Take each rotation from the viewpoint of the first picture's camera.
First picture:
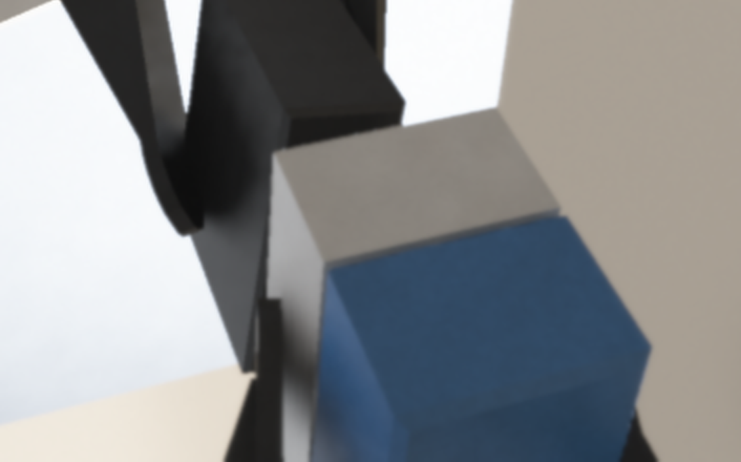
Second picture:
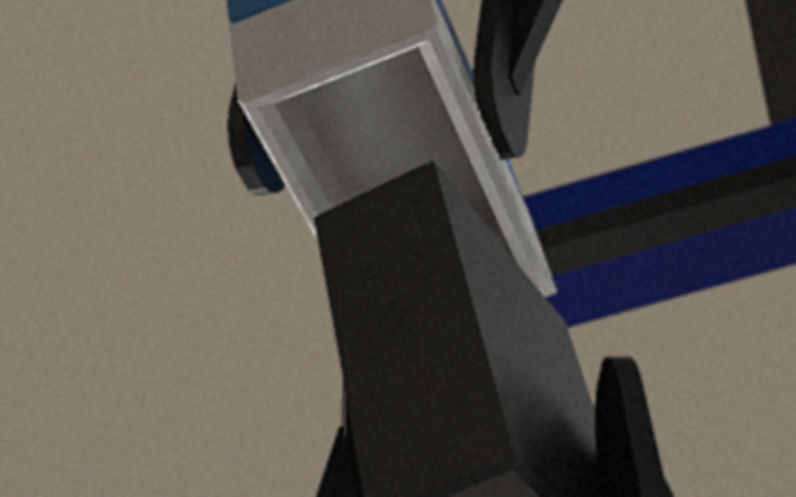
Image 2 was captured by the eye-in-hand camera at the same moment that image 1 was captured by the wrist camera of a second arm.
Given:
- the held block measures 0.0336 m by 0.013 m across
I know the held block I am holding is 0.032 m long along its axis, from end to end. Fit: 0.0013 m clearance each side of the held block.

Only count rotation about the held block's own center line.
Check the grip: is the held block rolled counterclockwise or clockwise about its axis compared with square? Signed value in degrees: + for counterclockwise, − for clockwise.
-31
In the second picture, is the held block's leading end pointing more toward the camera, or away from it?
Away
